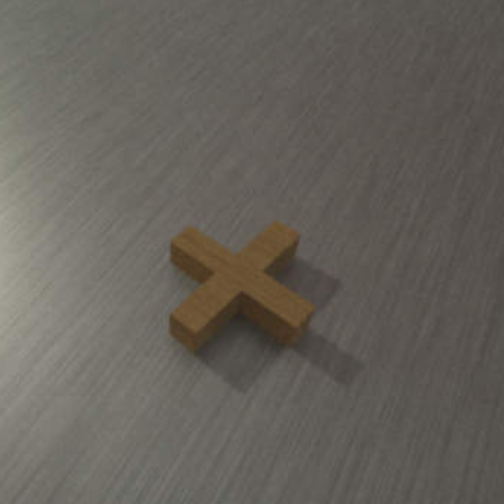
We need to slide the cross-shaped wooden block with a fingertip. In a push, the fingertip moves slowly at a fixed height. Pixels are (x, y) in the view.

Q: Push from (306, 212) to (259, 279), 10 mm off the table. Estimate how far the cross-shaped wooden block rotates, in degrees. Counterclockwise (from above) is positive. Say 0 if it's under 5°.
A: -16
